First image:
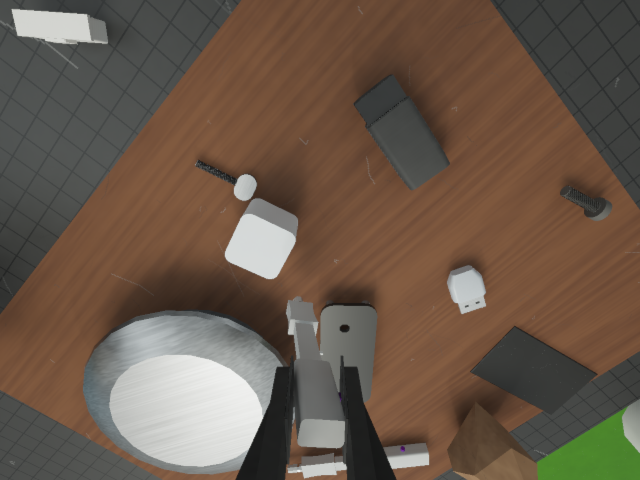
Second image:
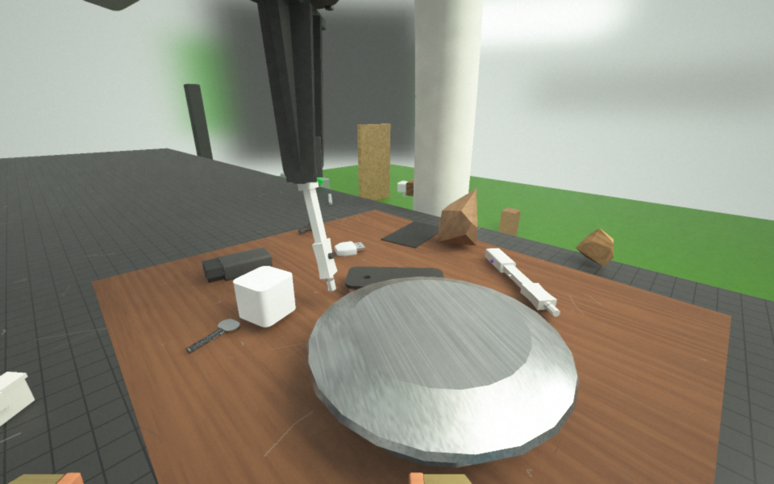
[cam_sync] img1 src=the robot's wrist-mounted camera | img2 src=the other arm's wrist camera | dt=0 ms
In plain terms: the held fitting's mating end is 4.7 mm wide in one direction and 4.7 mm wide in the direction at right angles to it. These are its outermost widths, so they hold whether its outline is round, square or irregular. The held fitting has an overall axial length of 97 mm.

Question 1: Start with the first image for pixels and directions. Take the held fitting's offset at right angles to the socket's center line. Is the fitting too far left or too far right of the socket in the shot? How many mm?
Left, 25.2 mm

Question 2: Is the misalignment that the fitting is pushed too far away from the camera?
No

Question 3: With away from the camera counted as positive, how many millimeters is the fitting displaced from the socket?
-21.1 mm

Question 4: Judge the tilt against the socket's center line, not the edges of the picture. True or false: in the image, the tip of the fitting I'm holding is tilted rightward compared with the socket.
False

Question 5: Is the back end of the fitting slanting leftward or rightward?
It slants rightward.

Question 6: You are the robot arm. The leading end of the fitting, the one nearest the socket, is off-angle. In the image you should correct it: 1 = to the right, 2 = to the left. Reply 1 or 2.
1

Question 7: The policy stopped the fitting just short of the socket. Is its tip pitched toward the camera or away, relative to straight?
Its tip is pitched away from the camera.

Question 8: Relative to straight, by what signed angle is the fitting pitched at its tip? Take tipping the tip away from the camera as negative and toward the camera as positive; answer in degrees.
-11°
